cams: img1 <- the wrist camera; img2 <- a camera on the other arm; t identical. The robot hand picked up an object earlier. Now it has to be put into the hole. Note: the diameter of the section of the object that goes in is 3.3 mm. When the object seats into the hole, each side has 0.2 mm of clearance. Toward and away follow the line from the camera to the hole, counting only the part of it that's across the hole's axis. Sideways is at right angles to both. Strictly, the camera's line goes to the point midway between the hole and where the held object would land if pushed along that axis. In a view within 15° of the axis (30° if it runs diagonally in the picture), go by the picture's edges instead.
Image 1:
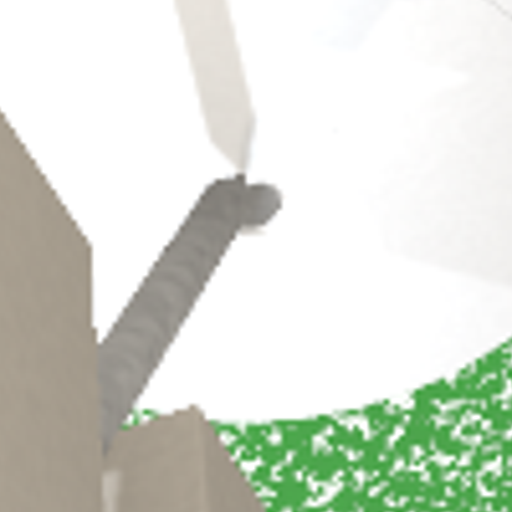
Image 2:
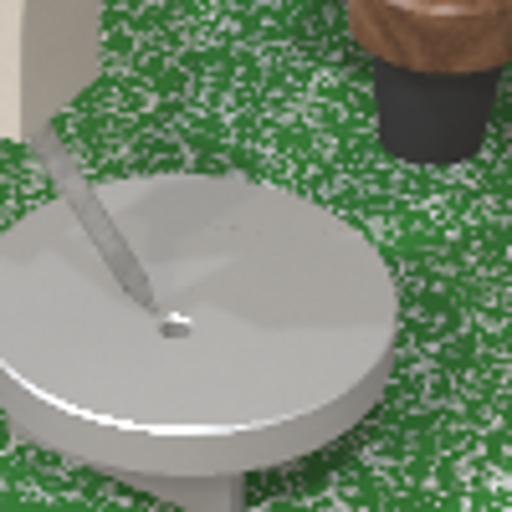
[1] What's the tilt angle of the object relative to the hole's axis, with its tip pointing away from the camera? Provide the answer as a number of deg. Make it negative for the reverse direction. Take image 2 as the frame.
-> -3

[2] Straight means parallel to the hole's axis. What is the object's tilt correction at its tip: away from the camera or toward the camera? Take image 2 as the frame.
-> The tip needs 3° away from the camera.

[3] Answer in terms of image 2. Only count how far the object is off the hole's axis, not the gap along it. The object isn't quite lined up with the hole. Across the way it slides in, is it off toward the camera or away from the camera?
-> away

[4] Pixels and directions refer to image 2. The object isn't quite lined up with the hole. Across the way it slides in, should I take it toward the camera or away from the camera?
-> toward
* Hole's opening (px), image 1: [256, 209]
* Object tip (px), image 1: [242, 177]
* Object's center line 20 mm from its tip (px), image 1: [170, 290]
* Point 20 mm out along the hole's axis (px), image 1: [326, 405]
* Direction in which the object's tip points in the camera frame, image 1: [0.32, -0.46, 0.83]
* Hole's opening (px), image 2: [175, 327]
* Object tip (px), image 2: [155, 314]
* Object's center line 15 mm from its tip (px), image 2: [97, 222]
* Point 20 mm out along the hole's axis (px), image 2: [179, 193]
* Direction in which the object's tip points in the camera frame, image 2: [0.52, 0.72, 0.46]
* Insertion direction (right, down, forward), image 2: [0.05, 0.77, 0.63]
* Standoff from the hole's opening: 0.03 cm
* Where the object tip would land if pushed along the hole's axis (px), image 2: [155, 315]
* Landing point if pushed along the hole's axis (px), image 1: [241, 175]

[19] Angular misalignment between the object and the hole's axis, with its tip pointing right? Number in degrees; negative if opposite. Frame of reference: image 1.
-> 18

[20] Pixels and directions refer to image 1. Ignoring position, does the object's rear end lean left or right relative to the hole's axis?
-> Left
